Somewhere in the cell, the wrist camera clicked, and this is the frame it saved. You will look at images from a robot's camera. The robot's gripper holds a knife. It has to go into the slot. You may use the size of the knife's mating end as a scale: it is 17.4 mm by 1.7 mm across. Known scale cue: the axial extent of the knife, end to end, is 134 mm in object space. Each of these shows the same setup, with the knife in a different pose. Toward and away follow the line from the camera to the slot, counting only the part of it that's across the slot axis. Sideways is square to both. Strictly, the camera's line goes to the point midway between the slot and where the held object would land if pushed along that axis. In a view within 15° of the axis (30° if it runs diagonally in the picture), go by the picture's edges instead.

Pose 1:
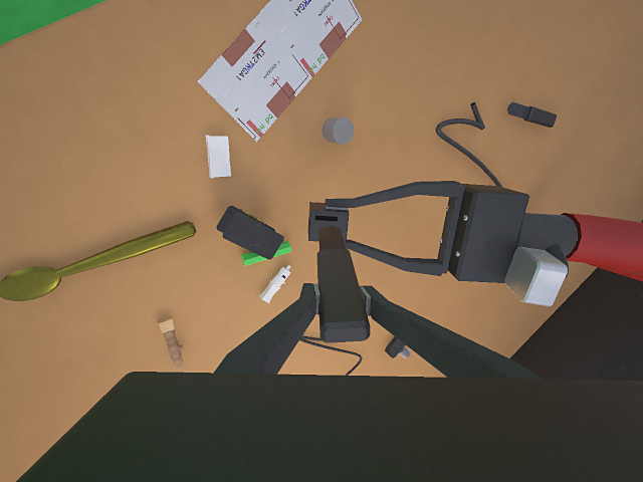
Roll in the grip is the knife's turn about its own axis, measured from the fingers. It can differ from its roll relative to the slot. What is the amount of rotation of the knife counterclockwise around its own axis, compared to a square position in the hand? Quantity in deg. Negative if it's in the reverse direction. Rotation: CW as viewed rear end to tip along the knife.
+6.7
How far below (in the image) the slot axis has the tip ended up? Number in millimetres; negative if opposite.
0

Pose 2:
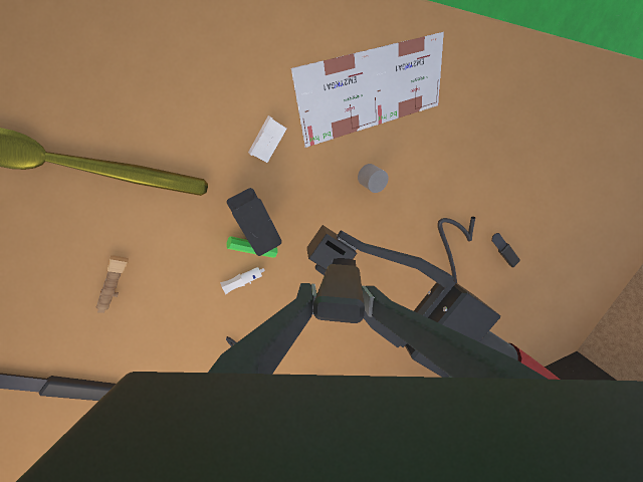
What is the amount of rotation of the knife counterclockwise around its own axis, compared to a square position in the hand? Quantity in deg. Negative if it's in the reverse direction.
-0.5
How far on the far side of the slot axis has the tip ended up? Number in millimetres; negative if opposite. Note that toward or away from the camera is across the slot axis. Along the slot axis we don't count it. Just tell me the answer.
+4

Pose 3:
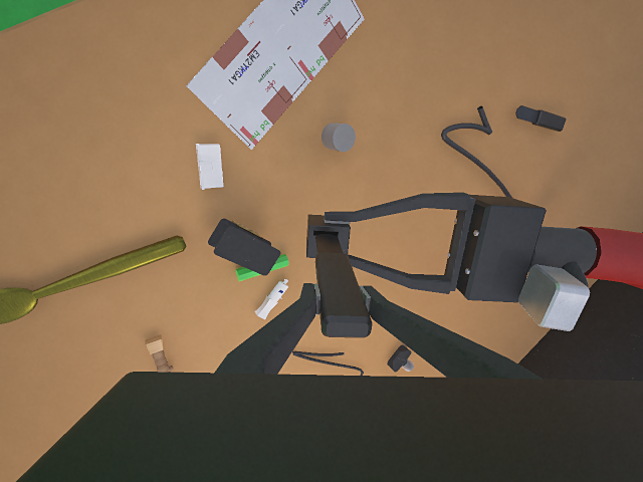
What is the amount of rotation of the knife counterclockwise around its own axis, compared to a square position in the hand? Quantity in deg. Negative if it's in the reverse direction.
0.0
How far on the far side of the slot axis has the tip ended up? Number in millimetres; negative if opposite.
0

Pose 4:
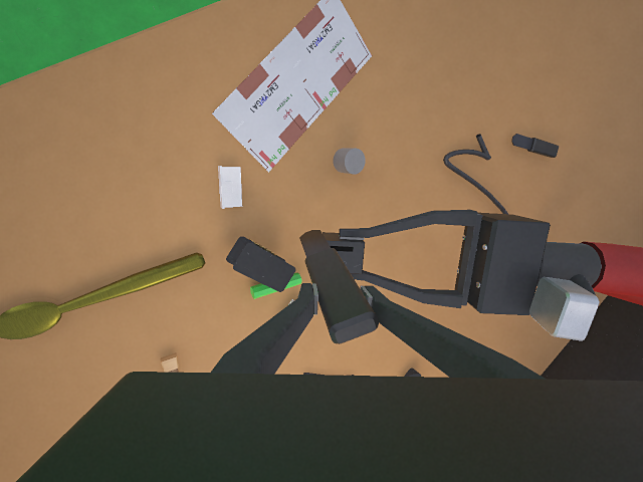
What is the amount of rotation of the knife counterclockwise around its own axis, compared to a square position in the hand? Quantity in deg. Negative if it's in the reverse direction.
+21.4
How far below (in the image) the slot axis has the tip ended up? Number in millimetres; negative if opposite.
-17

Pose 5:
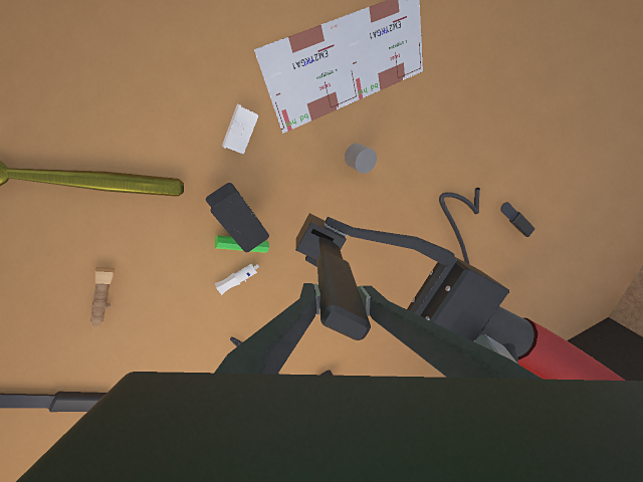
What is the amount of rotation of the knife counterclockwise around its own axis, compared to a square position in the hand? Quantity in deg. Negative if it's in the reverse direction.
-24.5
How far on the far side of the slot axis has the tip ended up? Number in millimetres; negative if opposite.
+2

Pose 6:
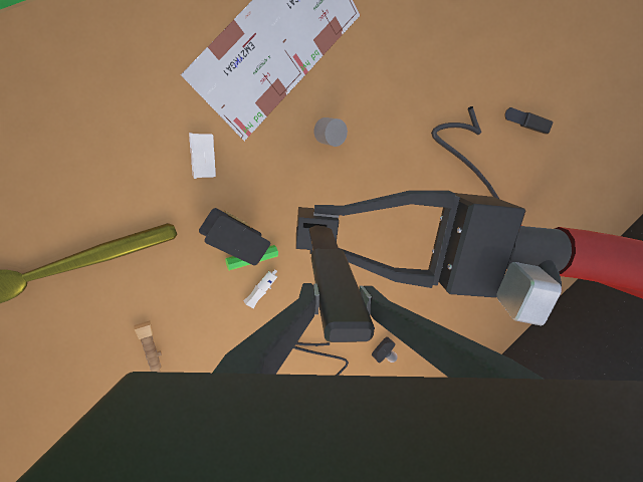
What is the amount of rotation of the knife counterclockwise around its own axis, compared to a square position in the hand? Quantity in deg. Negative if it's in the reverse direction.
-0.1
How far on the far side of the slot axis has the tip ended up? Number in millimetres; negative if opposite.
-3
